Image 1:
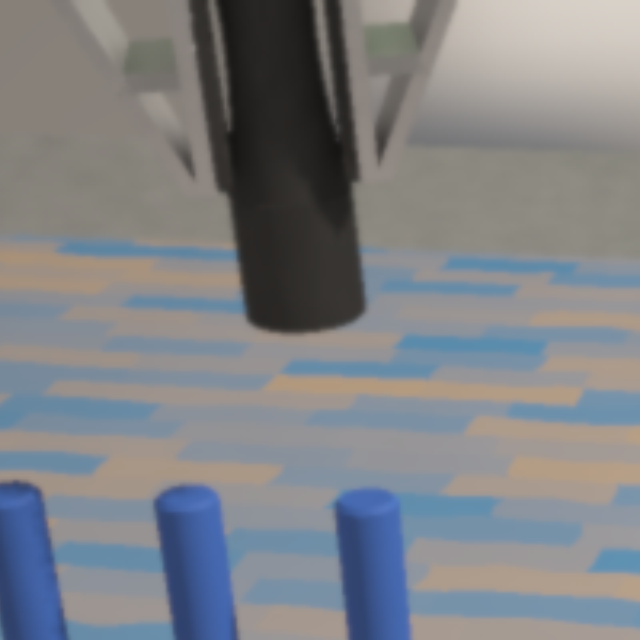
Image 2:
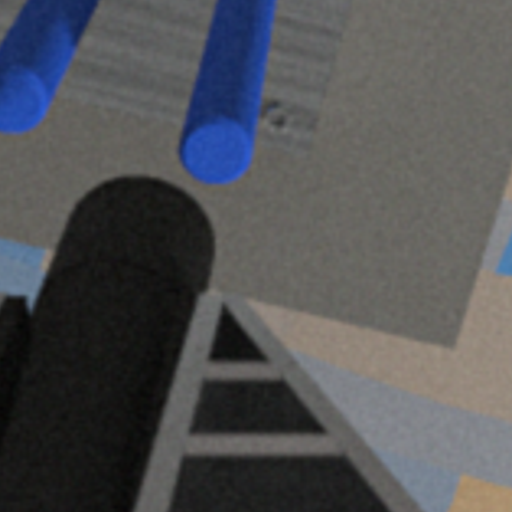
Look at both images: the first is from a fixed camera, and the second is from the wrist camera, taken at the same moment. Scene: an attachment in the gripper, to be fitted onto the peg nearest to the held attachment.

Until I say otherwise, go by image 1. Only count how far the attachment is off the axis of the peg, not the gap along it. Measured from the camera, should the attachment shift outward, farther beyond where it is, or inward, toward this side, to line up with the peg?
Inward
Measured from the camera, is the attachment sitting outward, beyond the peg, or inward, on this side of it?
Outward
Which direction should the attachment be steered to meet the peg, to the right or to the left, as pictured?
It should be steered to the right.
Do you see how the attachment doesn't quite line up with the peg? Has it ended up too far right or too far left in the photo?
It's ended up too far left.
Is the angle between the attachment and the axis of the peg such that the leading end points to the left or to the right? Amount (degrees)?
1° right
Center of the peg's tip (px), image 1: (366, 498)
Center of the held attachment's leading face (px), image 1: (307, 314)
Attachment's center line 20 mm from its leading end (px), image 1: (281, 125)
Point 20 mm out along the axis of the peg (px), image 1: (348, 324)
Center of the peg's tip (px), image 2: (214, 153)
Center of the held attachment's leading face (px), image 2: (140, 242)
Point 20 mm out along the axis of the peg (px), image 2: (192, 256)
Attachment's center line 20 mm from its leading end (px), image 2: (95, 386)
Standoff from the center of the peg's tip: 20.8 mm
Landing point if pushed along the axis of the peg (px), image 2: (170, 136)
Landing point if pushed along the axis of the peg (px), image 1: (326, 495)
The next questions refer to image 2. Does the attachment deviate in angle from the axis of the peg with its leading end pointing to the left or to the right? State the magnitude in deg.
1° right
